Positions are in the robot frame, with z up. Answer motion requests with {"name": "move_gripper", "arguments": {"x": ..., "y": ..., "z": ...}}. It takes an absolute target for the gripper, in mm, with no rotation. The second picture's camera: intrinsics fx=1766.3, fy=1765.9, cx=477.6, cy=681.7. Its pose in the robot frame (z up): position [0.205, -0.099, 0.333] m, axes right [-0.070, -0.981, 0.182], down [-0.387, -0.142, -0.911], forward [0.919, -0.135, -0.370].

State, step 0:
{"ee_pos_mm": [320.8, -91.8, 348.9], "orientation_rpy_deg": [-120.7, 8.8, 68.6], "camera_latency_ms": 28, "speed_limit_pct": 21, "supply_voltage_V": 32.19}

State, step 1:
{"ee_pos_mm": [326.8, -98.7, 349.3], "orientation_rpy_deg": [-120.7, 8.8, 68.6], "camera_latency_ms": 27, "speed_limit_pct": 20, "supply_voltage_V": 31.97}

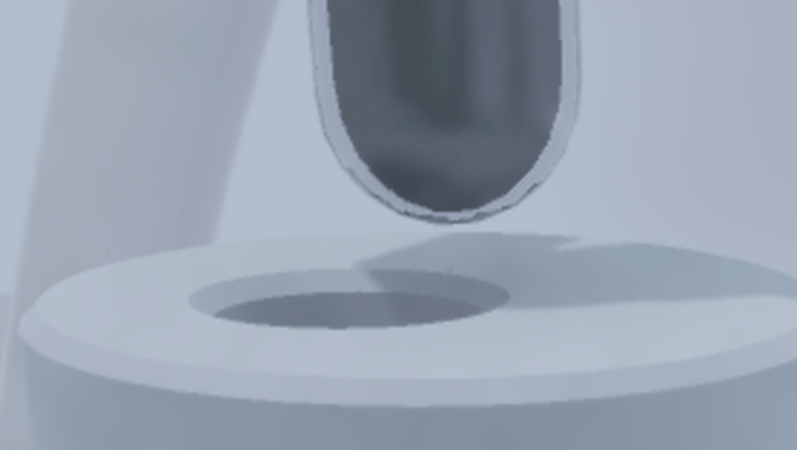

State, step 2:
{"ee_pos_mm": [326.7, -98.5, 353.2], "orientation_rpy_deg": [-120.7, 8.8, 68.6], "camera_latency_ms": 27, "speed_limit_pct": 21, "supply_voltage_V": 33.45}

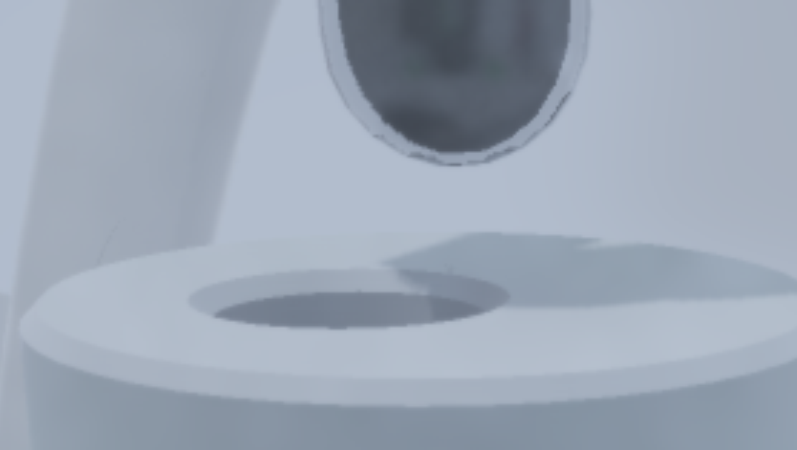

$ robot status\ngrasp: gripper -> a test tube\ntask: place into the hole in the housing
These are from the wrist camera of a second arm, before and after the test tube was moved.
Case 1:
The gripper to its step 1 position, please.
{"name": "move_gripper", "arguments": {"x": 326.8, "y": -98.7, "z": 349.3}}
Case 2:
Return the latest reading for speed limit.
21%
